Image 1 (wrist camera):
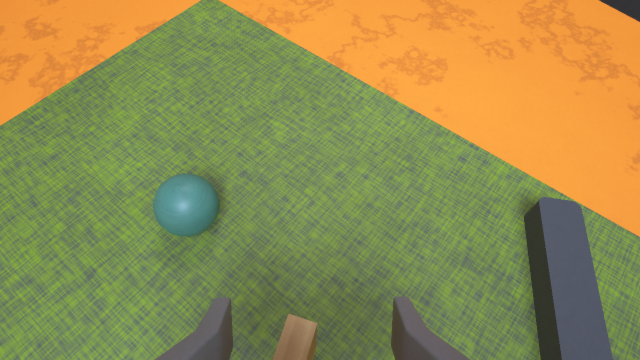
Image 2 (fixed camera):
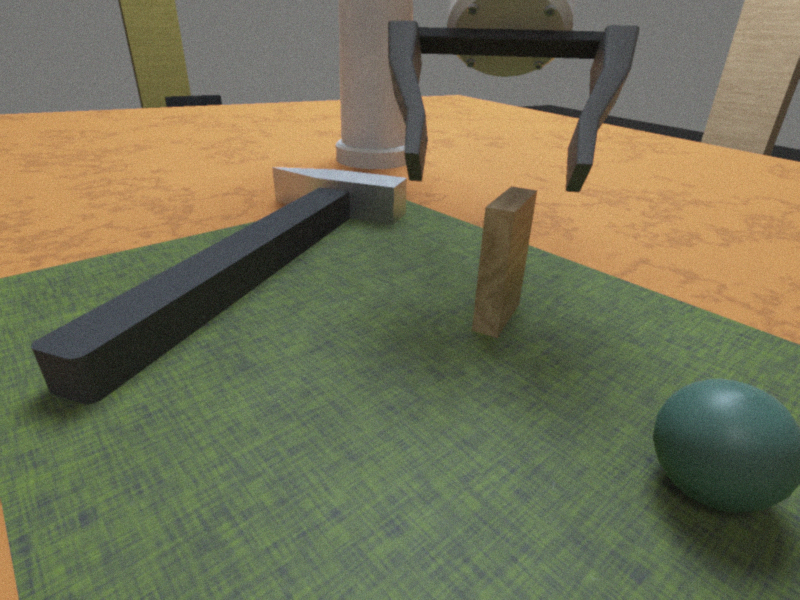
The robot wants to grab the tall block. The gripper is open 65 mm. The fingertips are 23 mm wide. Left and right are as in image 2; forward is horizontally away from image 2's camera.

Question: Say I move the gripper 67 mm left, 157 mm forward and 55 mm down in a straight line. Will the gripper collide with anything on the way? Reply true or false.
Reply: true
